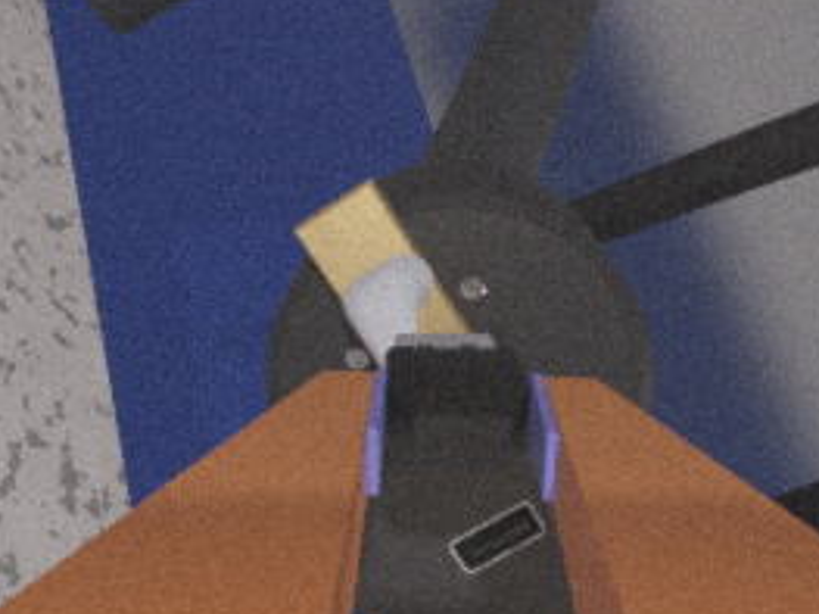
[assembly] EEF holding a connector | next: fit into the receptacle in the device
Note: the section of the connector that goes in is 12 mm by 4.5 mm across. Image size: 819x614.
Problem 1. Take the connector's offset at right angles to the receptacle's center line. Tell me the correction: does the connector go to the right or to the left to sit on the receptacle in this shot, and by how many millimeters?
To the right, 5 millimeters
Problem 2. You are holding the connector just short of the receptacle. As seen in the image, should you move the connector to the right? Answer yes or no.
Yes
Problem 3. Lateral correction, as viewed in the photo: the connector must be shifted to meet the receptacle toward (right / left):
Right
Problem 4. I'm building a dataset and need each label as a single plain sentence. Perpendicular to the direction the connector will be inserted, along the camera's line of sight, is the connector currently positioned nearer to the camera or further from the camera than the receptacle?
It is positioned nearer to the camera.
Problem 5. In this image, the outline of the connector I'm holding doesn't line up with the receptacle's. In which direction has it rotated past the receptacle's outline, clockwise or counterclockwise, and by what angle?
Clockwise, 34°.
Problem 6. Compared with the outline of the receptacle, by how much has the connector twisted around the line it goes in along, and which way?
Clockwise, 34°.
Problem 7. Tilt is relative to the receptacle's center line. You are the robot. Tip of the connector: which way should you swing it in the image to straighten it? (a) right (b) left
a
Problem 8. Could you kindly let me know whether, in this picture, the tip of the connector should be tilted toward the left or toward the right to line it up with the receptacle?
The tip should be tilted toward the right.
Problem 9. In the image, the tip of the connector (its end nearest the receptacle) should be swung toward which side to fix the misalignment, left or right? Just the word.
right
